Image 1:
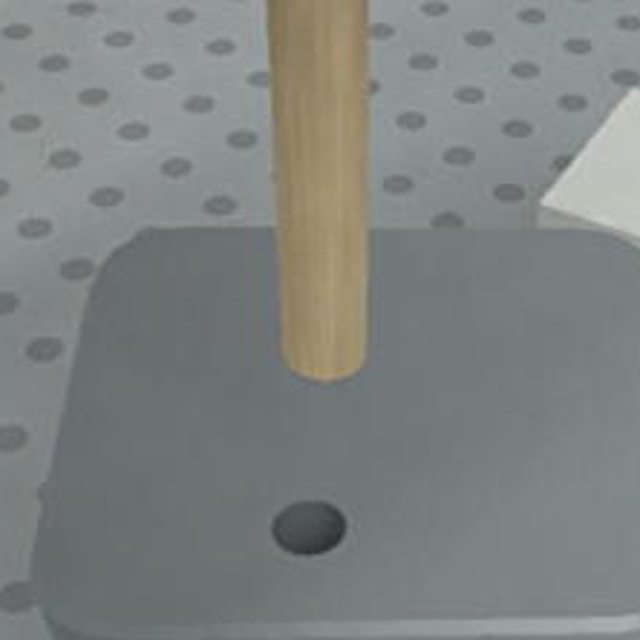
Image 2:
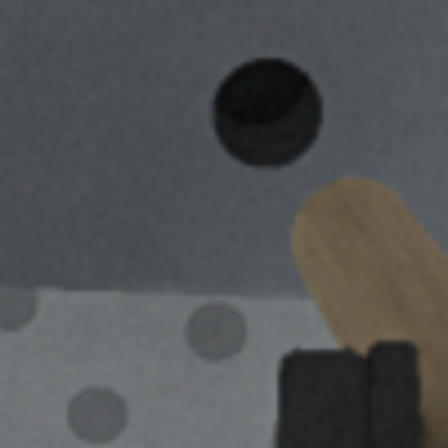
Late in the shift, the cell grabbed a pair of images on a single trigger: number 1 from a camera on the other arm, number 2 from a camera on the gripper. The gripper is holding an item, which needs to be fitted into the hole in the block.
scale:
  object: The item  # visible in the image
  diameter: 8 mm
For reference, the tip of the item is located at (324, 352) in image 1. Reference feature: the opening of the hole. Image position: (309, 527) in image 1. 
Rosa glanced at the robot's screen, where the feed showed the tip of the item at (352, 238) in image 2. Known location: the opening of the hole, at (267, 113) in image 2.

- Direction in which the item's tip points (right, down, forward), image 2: [-0.10, -0.36, 0.93]
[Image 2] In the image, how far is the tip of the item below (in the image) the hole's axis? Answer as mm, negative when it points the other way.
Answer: 2.6
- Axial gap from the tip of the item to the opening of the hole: 28.4 mm
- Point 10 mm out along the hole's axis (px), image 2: (274, 140)
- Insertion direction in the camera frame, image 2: [-0.03, -0.36, 0.93]
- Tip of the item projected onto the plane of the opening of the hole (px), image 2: (320, 147)
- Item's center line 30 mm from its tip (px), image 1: (319, 66)
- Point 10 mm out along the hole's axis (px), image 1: (300, 466)
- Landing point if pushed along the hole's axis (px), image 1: (345, 543)
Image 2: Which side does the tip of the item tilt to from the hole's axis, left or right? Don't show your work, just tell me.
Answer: Left
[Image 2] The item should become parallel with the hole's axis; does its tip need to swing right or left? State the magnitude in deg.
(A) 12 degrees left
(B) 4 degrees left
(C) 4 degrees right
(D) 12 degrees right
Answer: C
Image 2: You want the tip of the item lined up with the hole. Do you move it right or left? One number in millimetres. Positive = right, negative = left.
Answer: -4.1
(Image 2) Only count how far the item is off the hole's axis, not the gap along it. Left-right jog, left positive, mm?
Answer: 4.1 mm
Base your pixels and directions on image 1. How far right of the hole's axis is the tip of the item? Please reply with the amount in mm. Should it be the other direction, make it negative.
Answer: 3.9
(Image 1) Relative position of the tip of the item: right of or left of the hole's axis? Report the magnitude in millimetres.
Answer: Right, 3.9 mm
